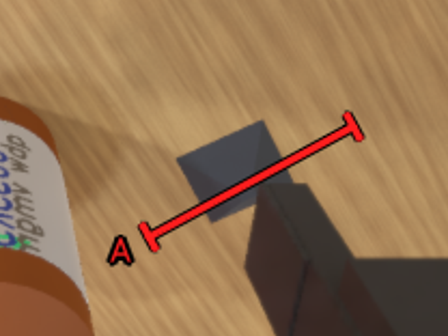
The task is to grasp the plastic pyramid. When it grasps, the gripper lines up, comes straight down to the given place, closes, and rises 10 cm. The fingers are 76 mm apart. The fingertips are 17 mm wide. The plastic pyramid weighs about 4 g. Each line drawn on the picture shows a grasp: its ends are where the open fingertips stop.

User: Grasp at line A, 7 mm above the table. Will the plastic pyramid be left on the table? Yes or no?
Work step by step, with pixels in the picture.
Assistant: Open fingertips: [149, 237] and [353, 126]
Way in: clear.
The fingers overlap it by 4 mm from their tips.
They meet a corner or a slope.
That's too steep for friction to hold.
Answer: Yes
